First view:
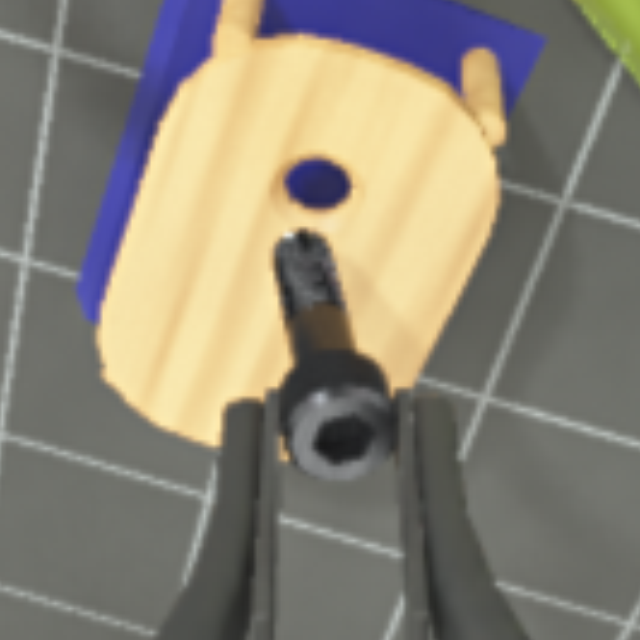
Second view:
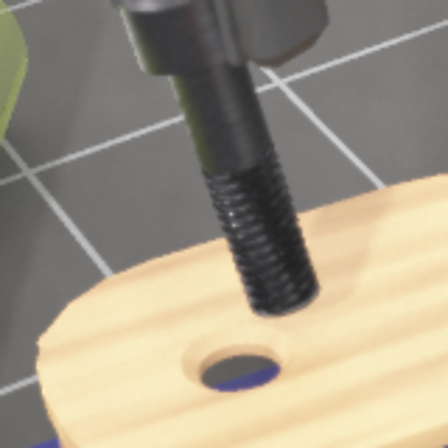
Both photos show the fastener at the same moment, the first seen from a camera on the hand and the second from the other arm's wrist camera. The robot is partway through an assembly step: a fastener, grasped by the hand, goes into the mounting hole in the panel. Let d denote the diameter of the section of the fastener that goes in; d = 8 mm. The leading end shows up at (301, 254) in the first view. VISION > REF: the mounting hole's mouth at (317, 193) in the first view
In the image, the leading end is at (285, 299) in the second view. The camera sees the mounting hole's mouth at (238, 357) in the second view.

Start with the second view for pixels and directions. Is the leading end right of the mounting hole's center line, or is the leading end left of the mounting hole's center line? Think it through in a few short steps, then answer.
Leading end at (285, 299), mounting hole at (238, 357)
Gap along the axis ≈ 5.1 mm
Pushed straight in, it lands at (290, 339)
Its miss has a component of 54.8 px right
Scale that way ≈ 9.47 px/mm
Offset = 54.8 / 9.47 = 5.8 mm
So: right
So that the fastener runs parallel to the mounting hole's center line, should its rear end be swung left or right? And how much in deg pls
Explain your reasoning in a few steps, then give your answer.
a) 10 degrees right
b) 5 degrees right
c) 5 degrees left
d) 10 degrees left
Leading end at (285, 299)
30 mm back along its center line: (198, 41)
If it were straight, that would be at (250, 43)
The difference has a component of 51.0 px left
At about 10.3 px/mm, that's 51.0 / 10.3 = 5.0 mm
Its rear end leans asin(5.0 / 30) = 10° that way, so its leading end points right
So: a
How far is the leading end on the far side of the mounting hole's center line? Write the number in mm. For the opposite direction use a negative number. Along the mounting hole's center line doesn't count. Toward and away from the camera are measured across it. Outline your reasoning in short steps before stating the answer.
The second view: leading end at (285, 299), mounting hole at (238, 357)
The first view: leading end at (301, 254), mounting hole at (317, 193)
Let g be the gap along the axis, d the offset away from the second view's camera, and s the offset to the right in the second view
s ≈ 5.8 mm
In the second view it looks 5.3 mm out along the axis: 0.82 g + 0.57 d - 0.01 s = 5.3
In the first view it looks -1.4 mm across the axis (right is positive): 0.85 d - 0.53 s = -1.4
Solving: g = 5.2 mm, d = 2.0 mm
So: 2.0
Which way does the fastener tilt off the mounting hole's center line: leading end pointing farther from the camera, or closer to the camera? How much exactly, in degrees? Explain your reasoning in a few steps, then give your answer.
If it were straight, the fastener would be seen about 56° from end-on
It's seen about 62° from end-on
Its rear end leans 62 - 56 = 6° farther from the camera, so its leading end points closer to the camera
So: closer, 6 degrees
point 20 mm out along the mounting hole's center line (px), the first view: (309, 289)
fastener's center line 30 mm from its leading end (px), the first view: (334, 398)
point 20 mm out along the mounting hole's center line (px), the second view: (213, 194)
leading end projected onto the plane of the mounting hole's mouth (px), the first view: (303, 231)
